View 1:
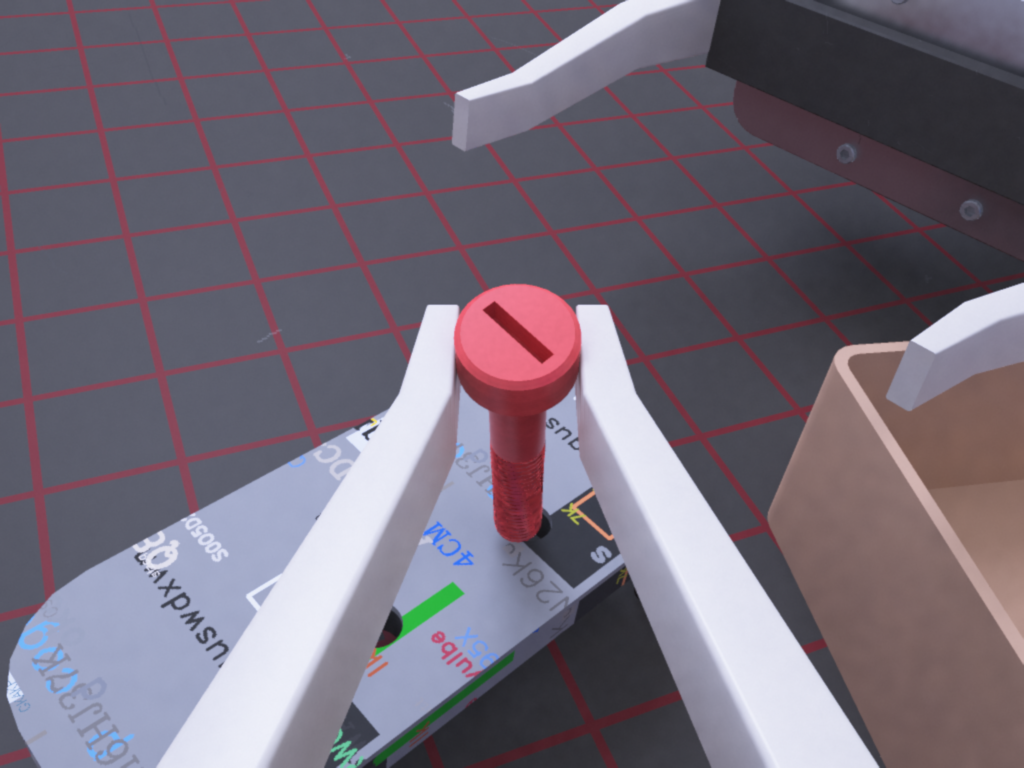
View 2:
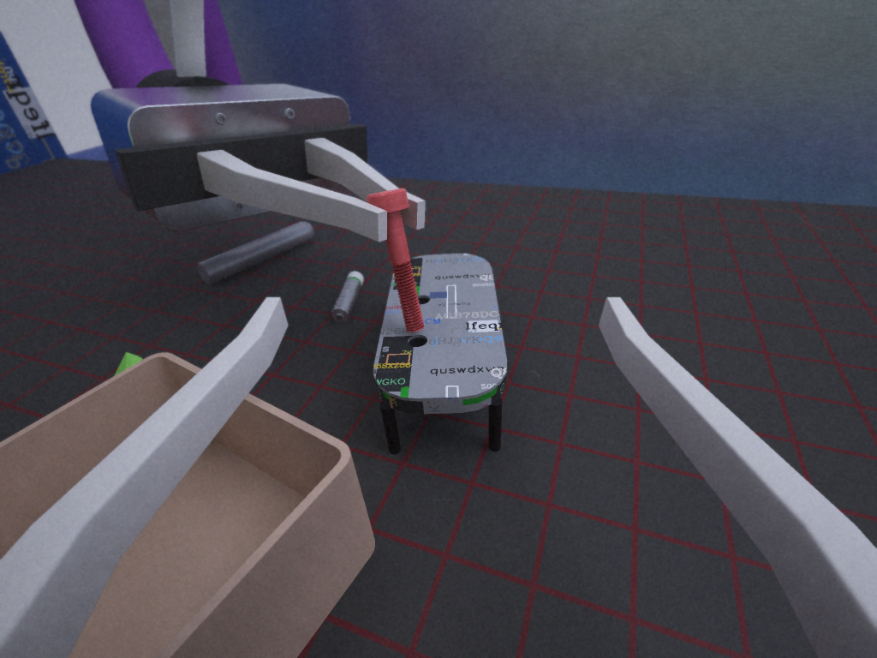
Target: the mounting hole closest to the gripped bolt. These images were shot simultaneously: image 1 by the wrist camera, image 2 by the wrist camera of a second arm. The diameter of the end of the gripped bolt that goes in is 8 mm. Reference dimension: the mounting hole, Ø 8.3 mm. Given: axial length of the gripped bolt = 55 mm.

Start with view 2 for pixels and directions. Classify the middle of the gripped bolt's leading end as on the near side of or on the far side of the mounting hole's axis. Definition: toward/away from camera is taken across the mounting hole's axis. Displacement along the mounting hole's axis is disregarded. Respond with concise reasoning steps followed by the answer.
View 2: leading end at [415, 328], mounting hole at [417, 340]
View 1: leading end at [517, 520], mounting hole at [527, 521]
Let g be the gap along the axis, d the offset away from view 2's camera, and s the offset to the right in view 2
s ≈ -0.3 mm
In view 2 it looks 5.1 mm out along the axis: 0.8 g + 0.6 d = 5.1
In view 1 it looks -0.2 mm out along the axis: 0.63 g - 0.66 d + 0.41 s = -0.2
Solving: g = 3.7 mm, d = 3.6 mm
So: Far side
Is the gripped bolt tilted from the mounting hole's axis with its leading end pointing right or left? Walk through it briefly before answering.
Leading end at [415, 328]
50 mm back along its center line: [388, 206]
If it were straight, that would be at [402, 213]
The difference has a component of 13.0 px left
At about 2.76 px/mm, that's 13.0 / 2.76 = 4.7 mm
Its top leans asin(4.7 / 50) = 5° that way, so its leading end points right
So: Right
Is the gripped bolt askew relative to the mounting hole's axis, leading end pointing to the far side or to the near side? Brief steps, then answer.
If it were straight, the gripped bolt would be seen about 55° from end-on
It's seen about 70° from end-on
Its top leans 70 - 55 = 15° to the far side, so its leading end points to the near side
So: Near side
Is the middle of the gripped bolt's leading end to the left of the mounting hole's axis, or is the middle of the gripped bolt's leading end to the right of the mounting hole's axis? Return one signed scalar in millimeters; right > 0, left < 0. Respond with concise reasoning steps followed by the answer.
Leading end at [415, 328], mounting hole at [417, 340]
Gap along the axis ≈ 3.6 mm
Pushed straight in, it lands at [416, 335]
Its miss has a component of 0.8 px left
Scale that way ≈ 2.4 px/mm
Offset = 0.8 / 2.4 = 0.3 mm
So: -0.3
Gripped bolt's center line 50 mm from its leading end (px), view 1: [517, 356]
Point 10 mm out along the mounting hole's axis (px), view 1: [534, 482]
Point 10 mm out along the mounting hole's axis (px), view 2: [415, 320]
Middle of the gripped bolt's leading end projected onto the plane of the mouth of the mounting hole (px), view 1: [515, 534]
